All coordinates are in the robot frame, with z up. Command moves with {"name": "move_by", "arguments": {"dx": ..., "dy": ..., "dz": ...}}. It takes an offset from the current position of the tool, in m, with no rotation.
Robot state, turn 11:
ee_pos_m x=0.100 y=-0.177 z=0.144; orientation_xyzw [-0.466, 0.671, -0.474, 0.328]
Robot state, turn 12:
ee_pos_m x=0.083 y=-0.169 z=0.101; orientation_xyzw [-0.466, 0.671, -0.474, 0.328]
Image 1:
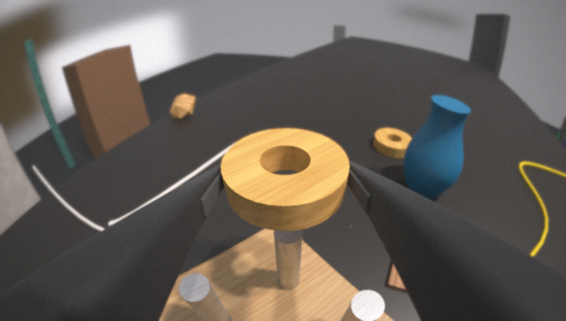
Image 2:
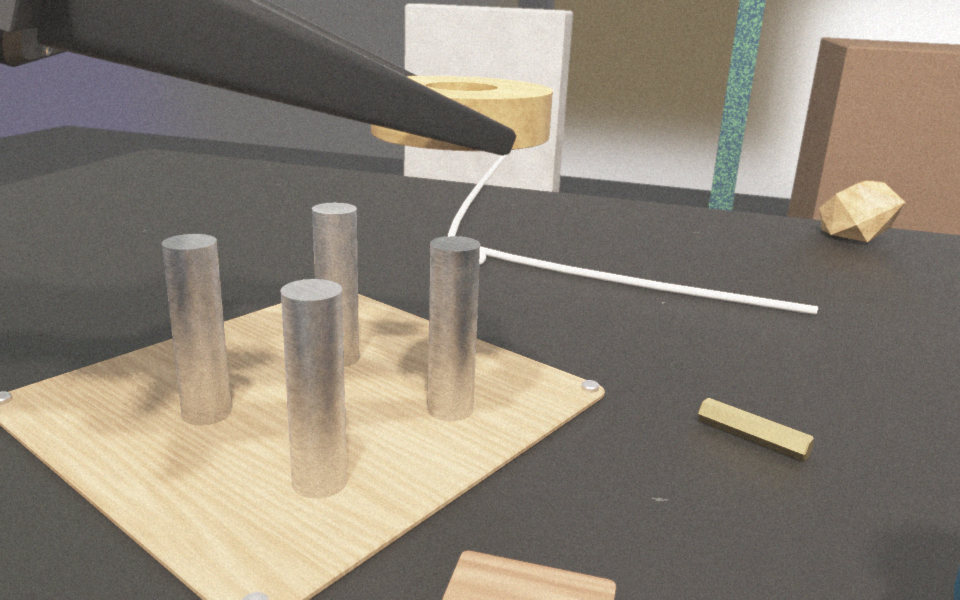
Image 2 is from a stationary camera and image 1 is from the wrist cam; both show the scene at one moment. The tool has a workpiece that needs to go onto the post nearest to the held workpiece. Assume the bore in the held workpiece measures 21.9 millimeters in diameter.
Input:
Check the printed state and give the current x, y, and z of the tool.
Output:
x=0.083 y=-0.169 z=0.101
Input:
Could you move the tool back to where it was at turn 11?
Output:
{"name": "move_by", "arguments": {"dx": 0.017, "dy": -0.008, "dz": 0.043}}
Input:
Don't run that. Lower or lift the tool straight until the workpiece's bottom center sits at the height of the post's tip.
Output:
{"name": "move_by", "arguments": {"dx": 0.000, "dy": 0.000, "dz": -0.035}}
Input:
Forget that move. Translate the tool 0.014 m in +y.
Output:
{"name": "move_by", "arguments": {"dx": 0.000, "dy": 0.014, "dz": 0.000}}
